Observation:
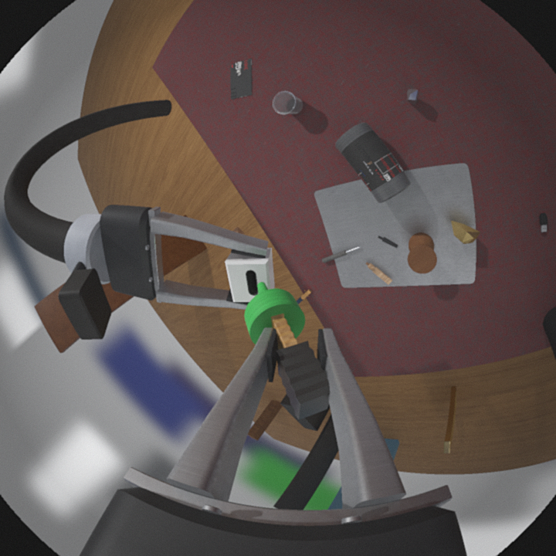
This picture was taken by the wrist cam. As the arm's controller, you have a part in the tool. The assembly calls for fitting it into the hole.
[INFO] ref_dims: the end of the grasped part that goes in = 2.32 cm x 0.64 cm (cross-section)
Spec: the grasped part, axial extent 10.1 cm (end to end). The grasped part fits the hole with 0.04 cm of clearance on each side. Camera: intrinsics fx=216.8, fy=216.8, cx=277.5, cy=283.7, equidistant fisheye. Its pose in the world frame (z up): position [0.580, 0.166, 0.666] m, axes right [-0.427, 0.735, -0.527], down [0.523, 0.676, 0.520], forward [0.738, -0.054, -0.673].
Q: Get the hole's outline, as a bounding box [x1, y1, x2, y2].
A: [246, 271, 257, 294]

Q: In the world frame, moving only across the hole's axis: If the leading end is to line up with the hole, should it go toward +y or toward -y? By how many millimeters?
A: -y, 9.1 mm

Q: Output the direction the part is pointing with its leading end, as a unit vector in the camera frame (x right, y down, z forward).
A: [-0.32, -0.55, 0.77]

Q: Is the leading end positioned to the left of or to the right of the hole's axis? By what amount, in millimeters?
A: right, 10.3 mm

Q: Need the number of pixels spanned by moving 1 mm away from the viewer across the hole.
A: 1.0

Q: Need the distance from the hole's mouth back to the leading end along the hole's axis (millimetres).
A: 9.4 mm

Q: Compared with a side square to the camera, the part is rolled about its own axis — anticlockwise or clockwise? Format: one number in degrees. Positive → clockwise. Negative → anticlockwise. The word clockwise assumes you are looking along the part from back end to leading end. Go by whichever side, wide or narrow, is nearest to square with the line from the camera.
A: 13

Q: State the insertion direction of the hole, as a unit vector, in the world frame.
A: [0.29, -0.35, -0.89]

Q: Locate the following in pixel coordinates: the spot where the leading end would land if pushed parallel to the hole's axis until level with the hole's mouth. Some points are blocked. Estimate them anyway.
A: (263, 286)

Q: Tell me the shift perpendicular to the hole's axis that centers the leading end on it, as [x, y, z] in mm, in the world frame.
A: [2.2, -9.1, 4.3]

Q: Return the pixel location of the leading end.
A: (262, 292)

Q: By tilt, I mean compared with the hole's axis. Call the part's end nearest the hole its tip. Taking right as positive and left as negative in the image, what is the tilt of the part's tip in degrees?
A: -23°

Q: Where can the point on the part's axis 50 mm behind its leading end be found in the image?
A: (282, 338)
